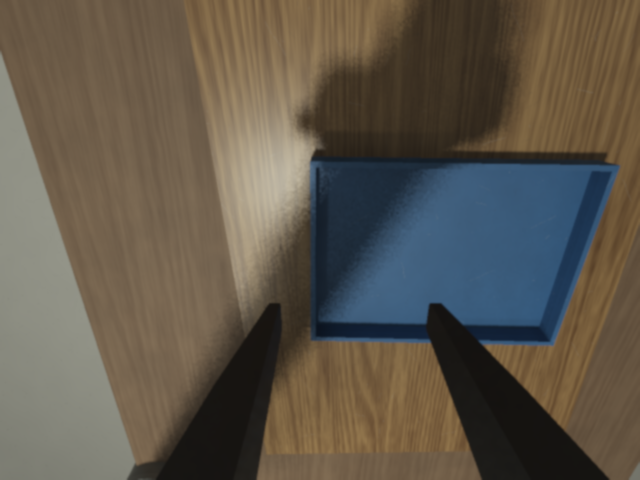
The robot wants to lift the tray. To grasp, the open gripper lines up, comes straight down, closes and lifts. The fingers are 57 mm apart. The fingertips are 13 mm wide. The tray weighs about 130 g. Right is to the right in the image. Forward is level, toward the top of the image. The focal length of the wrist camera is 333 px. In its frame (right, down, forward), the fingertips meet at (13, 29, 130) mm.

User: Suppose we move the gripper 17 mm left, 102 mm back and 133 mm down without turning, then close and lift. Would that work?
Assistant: Yes

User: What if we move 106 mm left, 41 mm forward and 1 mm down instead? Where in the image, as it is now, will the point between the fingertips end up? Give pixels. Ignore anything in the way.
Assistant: (54, 212)

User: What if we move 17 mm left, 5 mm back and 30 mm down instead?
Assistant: (312, 285)

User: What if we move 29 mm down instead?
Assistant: (349, 277)

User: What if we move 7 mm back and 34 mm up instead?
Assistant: (361, 400)

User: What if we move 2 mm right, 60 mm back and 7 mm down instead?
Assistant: (352, 409)

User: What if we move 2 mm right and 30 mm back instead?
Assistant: (354, 373)

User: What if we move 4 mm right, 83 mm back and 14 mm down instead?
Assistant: (352, 428)

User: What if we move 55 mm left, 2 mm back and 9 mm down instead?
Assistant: (220, 305)
